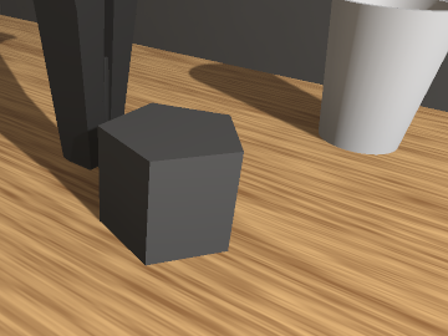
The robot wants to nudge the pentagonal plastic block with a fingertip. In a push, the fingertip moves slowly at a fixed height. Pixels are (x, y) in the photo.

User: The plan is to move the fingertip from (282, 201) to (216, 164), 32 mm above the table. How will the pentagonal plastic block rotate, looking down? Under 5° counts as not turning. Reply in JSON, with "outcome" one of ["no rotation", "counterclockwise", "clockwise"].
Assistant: {"outcome": "counterclockwise"}
